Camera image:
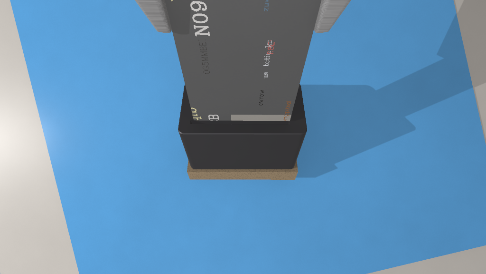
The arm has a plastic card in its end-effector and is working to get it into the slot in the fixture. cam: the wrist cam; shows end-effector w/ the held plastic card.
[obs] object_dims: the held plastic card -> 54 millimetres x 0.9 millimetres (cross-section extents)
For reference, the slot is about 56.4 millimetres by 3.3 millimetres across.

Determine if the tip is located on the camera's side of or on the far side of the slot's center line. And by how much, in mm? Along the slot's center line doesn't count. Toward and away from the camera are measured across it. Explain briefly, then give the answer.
Tip at (241, 120), slot at (239, 121)
Gap along the axis ≈ 1.7 mm
Pushed straight in, it lands at (241, 121)
Its miss has a component of 0.1 px towards the camera
Scale that way ≈ 1.45 px/mm
Offset = 0.1 / 1.45 = 0.1 mm
Answer: camera's side, 0.1 mm
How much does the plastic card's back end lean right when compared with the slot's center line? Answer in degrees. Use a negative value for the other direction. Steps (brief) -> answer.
Tip at (241, 120)
50 mm back along its center line: (242, 50)
If it were straight, that would be at (241, 50)
The difference has a component of 0.8 px right
At about 2.42 px/mm, that's 0.8 / 2.42 = 0.3 mm
Its back end leans asin(0.3 / 50) = 0° that way
Answer: 0
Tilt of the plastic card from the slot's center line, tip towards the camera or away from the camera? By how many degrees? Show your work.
Tip at (241, 120)
50 mm back along its center line: (242, 50)
If it were straight, that would be at (241, 50)
The difference has a component of 0.5 px towards the camera
At about 1.67 px/mm, that's 0.5 / 1.67 = 0.3 mm
Its back end leans asin(0.3 / 50) = 0° that way
Answer: 0°
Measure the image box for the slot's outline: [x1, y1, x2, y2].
[190, 119, 289, 124]
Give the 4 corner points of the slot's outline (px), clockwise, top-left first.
(190, 119), (289, 119), (289, 124), (190, 124)
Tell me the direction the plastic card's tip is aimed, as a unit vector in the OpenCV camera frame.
[-0.01, 0.52, 0.85]
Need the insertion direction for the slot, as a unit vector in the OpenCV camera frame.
[0.00, 0.53, 0.85]
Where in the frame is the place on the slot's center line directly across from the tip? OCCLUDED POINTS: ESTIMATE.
(239, 120)
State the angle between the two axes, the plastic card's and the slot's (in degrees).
1°
